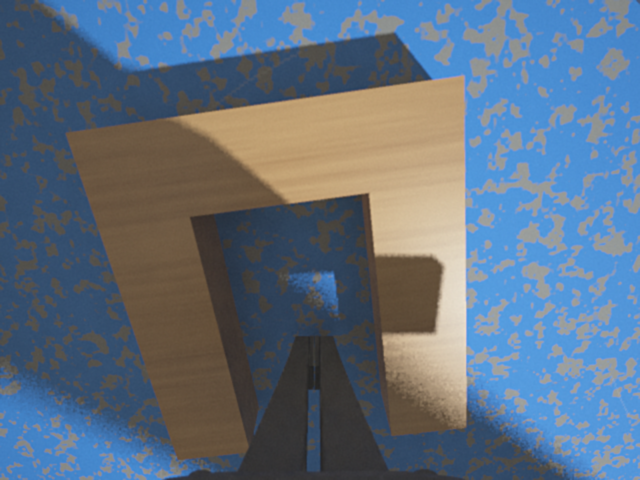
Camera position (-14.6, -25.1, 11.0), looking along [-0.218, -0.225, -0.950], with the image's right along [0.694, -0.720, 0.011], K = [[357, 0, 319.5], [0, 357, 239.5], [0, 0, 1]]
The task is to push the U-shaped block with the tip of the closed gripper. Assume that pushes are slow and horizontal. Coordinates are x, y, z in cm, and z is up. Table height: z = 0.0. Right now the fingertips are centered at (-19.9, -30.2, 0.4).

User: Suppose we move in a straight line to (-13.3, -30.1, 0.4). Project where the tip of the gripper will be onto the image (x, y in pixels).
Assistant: (462, 210)

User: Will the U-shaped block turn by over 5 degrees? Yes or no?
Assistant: Yes

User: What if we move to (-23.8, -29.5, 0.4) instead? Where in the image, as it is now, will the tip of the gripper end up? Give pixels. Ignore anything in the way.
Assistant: (227, 400)

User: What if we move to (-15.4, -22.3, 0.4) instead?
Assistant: (218, 69)

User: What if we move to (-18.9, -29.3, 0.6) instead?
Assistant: (316, 313)
